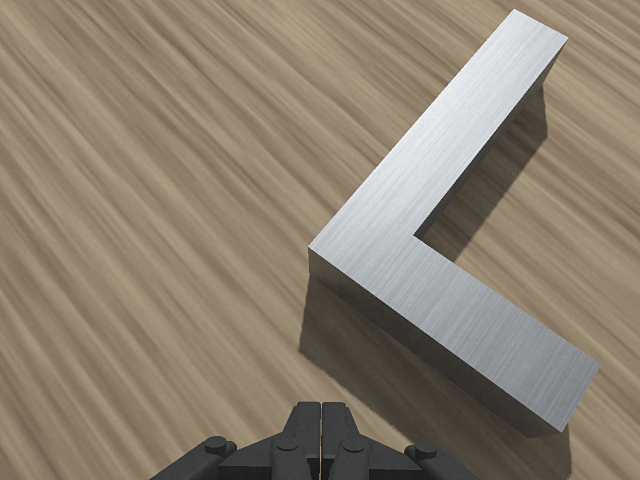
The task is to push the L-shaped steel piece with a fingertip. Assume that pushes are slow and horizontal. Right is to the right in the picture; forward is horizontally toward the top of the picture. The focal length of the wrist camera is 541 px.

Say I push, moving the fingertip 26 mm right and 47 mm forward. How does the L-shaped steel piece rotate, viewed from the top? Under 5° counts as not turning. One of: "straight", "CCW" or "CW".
straight
